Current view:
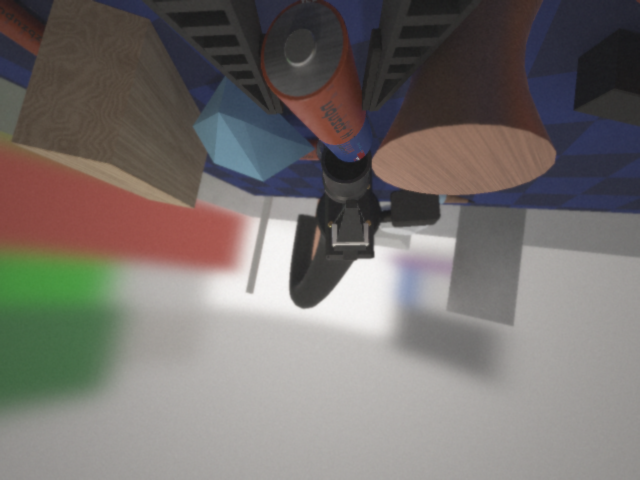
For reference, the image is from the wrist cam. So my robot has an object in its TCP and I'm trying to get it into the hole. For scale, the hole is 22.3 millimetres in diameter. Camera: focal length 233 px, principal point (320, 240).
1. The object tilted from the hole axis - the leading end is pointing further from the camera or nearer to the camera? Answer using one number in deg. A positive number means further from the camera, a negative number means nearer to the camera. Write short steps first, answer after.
Leading end at (351, 140)
50 mm back along its center line: (325, 93)
If it were straight, that would be at (356, 51)
The difference has a component of 34.9 px nearer to the camera
At about 3.06 px/mm, that's 34.9 / 3.06 = 11.4 mm
Its back end leans asin(11.4 / 50) = 13° that way, so its leading end points further from the camera
=> 13

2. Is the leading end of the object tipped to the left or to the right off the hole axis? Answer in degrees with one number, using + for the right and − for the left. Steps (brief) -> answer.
Leading end at (351, 140)
50 mm back along its center line: (325, 93)
If it were straight, that would be at (356, 51)
The difference has a component of 29.8 px to the left
At about 3.34 px/mm, that's 29.8 / 3.34 = 8.9 mm
Its back end leans asin(8.9 / 50) = 10° that way, so its leading end points to the right
=> 10

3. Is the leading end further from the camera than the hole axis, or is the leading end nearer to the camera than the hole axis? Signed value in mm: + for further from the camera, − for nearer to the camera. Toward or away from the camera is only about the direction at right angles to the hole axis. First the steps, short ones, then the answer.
Leading end at (351, 140), hole at (346, 159)
Gap along the axis ≈ 2.9 mm
Pushed straight in, it lands at (351, 143)
Its miss has a component of 15.8 px further from the camera
Scale that way ≈ 1.84 px/mm
Offset = 15.8 / 1.84 = 8.6 mm
=> 8.6
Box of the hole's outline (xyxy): [324, 139, 367, 180]
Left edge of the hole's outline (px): (324, 159)
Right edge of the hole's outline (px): (367, 159)
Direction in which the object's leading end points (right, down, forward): [0.29, -0.12, 0.95]
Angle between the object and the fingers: 22°
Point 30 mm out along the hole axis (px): (346, 125)
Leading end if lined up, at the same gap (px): (346, 157)
